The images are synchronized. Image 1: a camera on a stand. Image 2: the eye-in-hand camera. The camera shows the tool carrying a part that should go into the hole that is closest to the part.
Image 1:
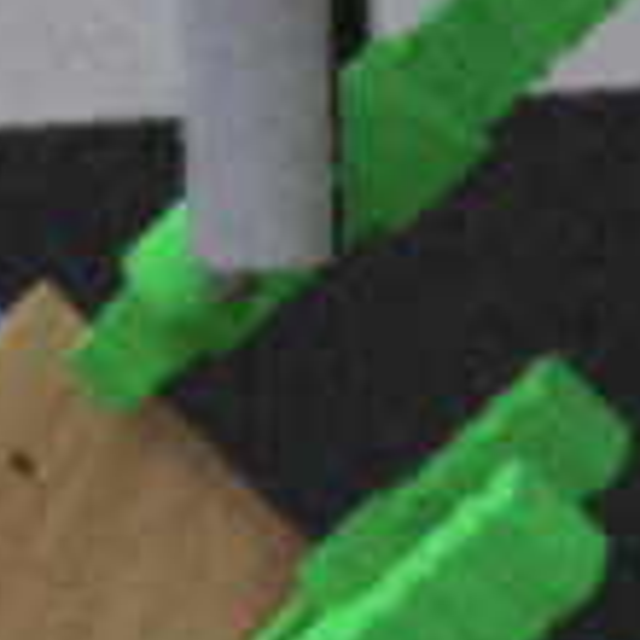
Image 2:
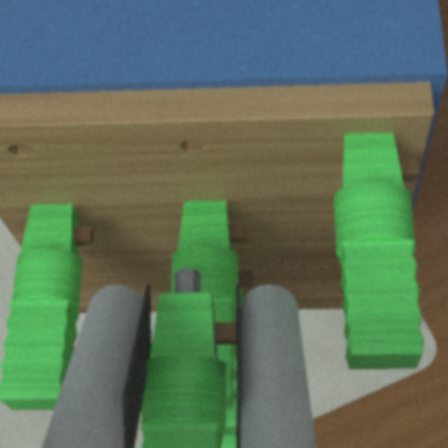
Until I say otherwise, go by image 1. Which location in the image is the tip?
[221, 295]
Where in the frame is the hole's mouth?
[32, 473]
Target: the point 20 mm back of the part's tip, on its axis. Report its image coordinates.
[372, 150]
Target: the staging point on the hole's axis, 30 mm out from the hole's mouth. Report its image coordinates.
[250, 265]
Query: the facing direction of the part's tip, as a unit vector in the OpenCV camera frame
[-0.66, 0.66, 0.36]
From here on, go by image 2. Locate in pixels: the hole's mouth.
[192, 146]
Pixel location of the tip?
[187, 272]
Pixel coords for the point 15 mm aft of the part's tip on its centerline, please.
[185, 354]
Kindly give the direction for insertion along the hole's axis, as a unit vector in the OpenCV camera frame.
[0.00, -0.86, 0.52]
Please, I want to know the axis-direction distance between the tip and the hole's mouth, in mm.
26 mm
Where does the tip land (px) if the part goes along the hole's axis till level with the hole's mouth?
[191, 146]
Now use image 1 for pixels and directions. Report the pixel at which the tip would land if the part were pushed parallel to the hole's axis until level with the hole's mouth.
[32, 475]
